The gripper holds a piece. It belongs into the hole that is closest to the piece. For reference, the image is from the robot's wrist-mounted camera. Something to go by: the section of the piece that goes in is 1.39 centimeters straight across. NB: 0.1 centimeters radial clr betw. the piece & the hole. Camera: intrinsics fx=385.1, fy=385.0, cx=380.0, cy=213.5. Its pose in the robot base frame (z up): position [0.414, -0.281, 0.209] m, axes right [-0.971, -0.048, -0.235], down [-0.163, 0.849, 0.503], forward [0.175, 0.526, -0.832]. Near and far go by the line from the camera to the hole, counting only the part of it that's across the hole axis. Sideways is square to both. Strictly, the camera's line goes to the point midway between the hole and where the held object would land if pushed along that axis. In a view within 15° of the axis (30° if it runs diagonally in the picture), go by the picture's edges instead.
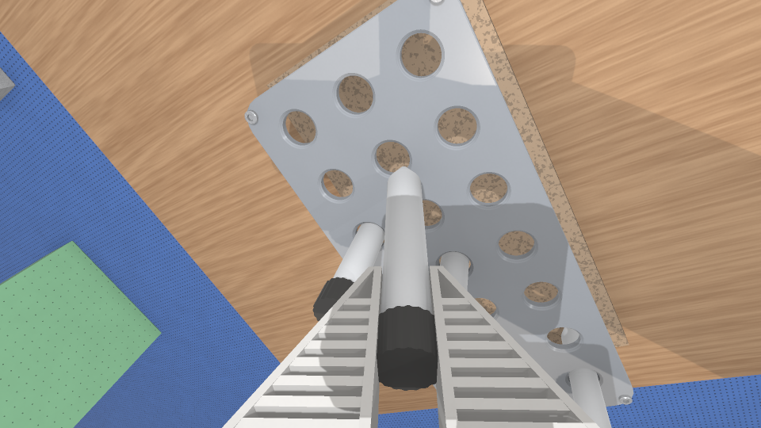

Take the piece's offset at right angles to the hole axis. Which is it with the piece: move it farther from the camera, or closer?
Move it closer to the camera, 1 mm.
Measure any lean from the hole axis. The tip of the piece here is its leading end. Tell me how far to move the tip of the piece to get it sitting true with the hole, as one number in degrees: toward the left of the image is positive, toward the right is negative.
-12°
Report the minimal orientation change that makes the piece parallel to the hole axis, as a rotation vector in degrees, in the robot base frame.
[4, 11, 0]
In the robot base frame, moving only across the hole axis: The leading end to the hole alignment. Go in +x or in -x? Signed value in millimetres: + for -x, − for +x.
-6
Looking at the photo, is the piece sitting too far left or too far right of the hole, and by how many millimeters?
Too far right, 7 mm
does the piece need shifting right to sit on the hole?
no
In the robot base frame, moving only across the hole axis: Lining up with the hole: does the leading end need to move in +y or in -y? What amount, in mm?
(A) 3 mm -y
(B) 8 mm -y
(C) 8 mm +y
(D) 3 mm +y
A
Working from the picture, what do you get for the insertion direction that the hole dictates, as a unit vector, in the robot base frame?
[0.00, 0.00, -1.00]
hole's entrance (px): (391, 160)
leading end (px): (403, 169)
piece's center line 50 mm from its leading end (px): (405, 242)
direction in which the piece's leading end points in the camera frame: [0.04, -0.58, 0.82]
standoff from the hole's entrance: 1 mm
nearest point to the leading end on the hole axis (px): (391, 160)
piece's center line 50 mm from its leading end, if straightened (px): (375, 231)
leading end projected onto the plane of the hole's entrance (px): (404, 169)
